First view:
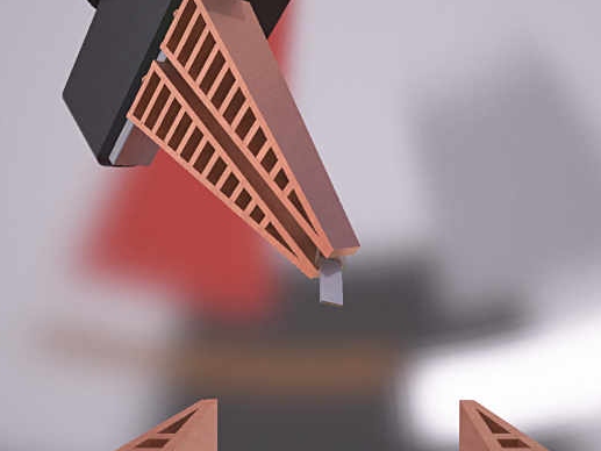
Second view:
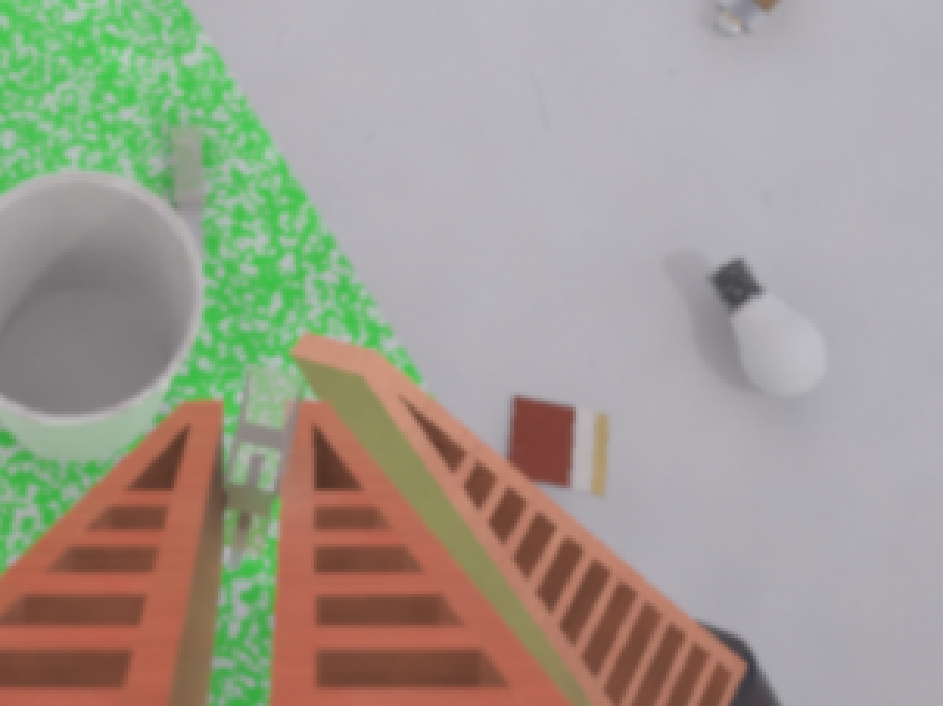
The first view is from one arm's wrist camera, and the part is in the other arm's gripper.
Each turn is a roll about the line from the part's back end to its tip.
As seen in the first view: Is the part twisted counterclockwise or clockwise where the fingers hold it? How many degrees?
Counterclockwise, 11°

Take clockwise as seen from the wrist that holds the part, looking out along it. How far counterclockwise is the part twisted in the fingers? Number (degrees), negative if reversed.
-11

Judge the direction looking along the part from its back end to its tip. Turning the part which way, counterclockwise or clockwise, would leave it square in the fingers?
Counterclockwise
